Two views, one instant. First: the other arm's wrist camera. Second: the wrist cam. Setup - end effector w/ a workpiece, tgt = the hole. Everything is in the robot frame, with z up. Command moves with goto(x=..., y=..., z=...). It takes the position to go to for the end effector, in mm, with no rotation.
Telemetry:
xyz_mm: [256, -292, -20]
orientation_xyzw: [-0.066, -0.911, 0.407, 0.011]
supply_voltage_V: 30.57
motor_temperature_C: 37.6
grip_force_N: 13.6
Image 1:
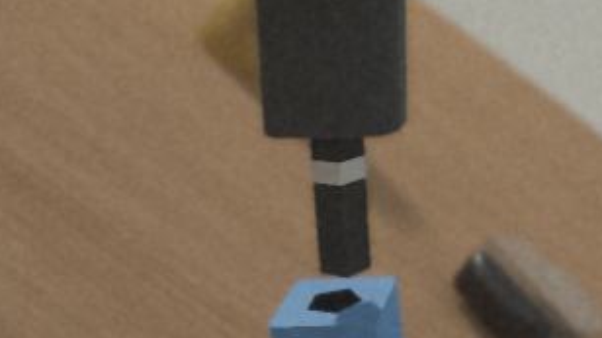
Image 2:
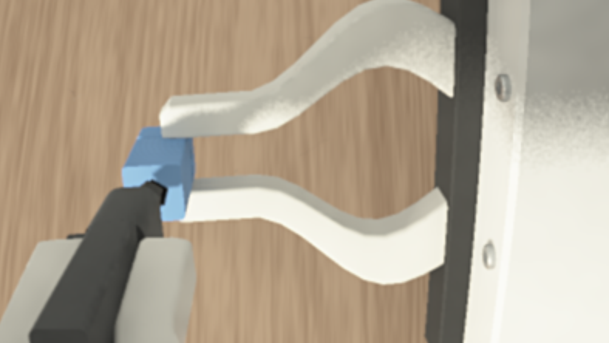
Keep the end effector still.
goto(x=256, y=-292, z=-20)
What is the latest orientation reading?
[-0.066, -0.911, 0.407, 0.011]
